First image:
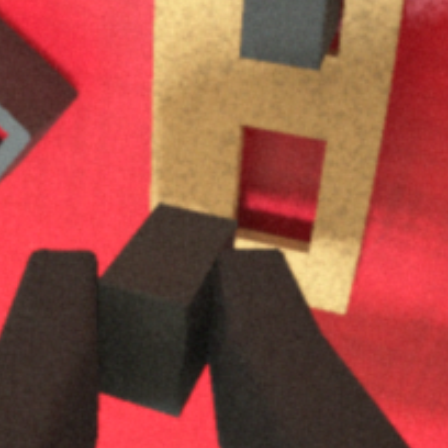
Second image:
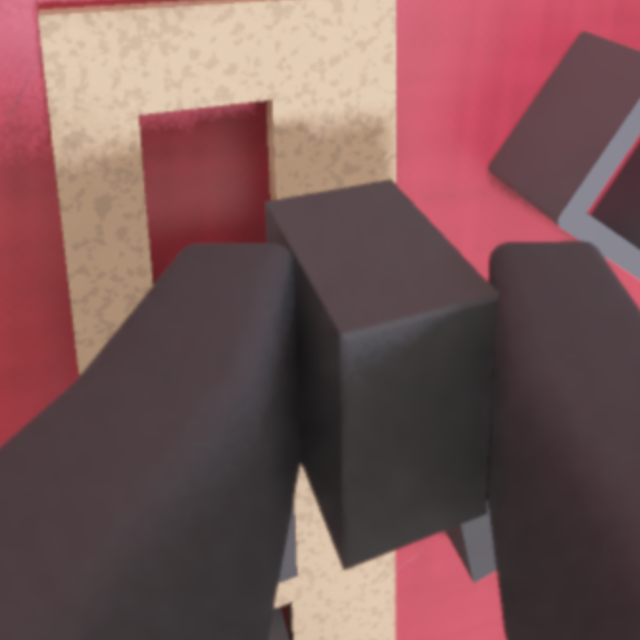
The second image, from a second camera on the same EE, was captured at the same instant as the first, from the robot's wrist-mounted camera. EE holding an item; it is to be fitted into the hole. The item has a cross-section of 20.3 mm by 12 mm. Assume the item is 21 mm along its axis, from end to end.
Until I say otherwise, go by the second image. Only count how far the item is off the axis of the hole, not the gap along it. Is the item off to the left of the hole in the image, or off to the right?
It's off to the right.

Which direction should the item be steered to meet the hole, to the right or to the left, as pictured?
It should be steered to the left.

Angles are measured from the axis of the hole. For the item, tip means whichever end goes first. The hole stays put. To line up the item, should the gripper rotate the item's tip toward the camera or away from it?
Rotate the tip 2° away from the camera.

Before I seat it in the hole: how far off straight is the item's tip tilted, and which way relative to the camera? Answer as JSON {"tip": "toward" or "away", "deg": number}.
{"tip": "toward", "deg": 2}

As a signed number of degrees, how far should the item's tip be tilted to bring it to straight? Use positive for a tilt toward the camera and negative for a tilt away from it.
-2°
